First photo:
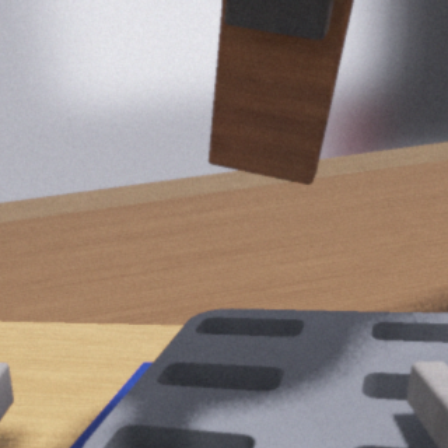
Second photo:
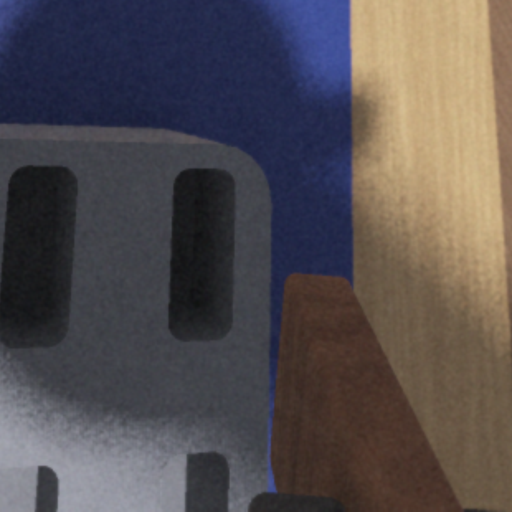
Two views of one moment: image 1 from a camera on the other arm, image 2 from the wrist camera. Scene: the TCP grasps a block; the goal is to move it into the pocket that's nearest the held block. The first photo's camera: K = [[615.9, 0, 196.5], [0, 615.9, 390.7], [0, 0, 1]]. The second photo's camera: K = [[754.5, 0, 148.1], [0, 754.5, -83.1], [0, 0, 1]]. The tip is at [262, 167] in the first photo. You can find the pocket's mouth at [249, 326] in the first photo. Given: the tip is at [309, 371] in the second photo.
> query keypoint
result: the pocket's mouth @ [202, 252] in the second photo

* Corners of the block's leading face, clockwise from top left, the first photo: [216, 149], [317, 170], [311, 186], [206, 164]
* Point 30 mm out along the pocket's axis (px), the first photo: [244, 232]
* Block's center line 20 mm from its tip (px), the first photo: [273, 93]
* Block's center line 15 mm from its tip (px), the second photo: [333, 444]
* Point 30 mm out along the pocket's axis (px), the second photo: [259, 292]
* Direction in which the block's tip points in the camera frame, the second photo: [0.01, -0.03, 1.00]
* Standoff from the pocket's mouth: 47.9 mm
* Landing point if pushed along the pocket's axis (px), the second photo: [203, 284]
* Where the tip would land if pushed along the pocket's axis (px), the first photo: [269, 326]
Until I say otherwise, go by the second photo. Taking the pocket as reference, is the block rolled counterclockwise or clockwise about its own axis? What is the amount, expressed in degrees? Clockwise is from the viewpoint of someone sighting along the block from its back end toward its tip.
0.0 deg
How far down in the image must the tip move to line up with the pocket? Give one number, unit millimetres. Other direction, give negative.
-6.2
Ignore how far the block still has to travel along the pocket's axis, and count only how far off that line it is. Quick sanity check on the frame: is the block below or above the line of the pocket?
Below
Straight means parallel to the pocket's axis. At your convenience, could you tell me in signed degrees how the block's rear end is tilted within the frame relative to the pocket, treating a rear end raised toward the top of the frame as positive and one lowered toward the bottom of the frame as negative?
-13.3°
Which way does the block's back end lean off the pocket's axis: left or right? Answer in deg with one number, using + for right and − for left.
-15.0
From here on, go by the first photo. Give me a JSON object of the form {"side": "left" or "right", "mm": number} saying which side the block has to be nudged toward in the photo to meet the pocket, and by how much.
{"side": "left", "mm": 6.1}
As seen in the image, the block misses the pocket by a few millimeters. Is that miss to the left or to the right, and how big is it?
To the right, 6.1 mm
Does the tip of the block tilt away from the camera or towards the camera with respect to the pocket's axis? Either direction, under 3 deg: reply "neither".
Away
